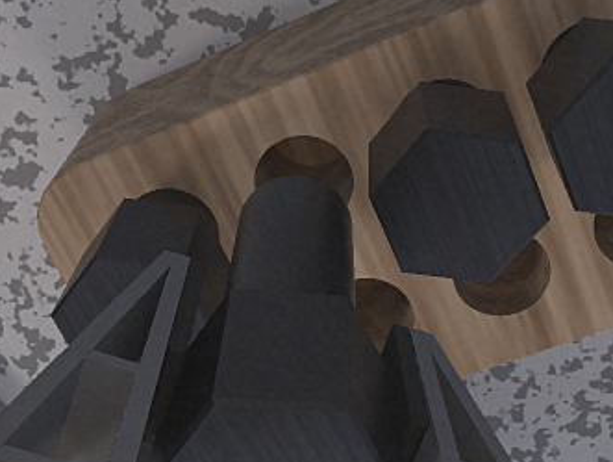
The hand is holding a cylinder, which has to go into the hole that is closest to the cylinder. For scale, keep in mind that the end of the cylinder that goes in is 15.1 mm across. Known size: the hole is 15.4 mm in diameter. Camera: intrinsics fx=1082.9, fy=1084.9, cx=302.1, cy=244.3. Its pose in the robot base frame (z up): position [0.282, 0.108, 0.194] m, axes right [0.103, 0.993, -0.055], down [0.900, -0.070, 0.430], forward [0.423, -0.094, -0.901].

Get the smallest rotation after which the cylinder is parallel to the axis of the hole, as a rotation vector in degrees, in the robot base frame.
[2, 0, 0]

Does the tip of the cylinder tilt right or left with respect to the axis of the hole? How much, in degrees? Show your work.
Tip at (295,224)
30 mm back along its center line: (287,340)
If it were straight, that would be at (278,340)
The difference has a component of 8.2 px right
At about 9.27 px/mm, that's 8.2 / 9.27 = 0.9 mm
Its rear end leans asin(0.9 / 30) = 2° that way, so its tip points left
Answer: Left, 2°

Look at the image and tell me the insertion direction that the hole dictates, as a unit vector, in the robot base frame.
[0.00, 0.00, -1.00]

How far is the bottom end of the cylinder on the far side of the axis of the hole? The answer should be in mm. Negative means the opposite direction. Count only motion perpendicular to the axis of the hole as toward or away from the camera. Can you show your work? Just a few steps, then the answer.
Tip at (295,224), hole at (303,182)
Gap along the axis ≈ 23.7 mm
Pushed straight in, it lands at (305,160)
Its miss has a component of 22.0 px to the near side
Scale that way ≈ 6.08 px/mm
Offset = 22.0 / 6.08 = 3.6 mm
Answer: -3.6

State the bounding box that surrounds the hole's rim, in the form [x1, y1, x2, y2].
[254, 135, 353, 228]

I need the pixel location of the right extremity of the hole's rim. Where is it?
(353,189)

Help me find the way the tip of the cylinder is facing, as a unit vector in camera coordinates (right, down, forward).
[0.03, -0.43, 0.90]
